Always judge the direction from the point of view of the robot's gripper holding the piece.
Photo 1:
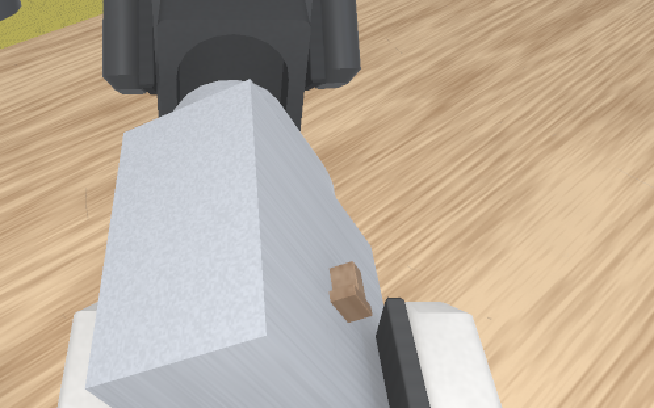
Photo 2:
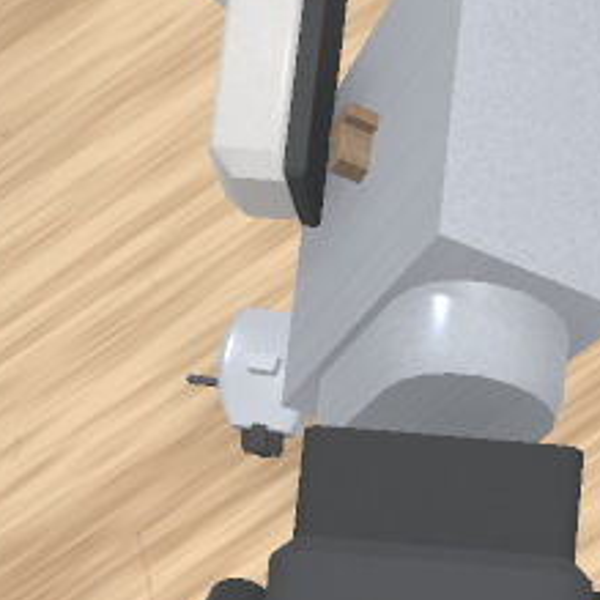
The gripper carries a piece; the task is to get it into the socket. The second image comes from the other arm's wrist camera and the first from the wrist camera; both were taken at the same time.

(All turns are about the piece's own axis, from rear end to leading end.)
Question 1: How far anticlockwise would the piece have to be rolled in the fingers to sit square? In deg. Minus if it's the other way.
-30

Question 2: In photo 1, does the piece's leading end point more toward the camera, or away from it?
Away

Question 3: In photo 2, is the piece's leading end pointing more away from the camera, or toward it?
Toward

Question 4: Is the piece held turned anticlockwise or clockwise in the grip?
Anticlockwise
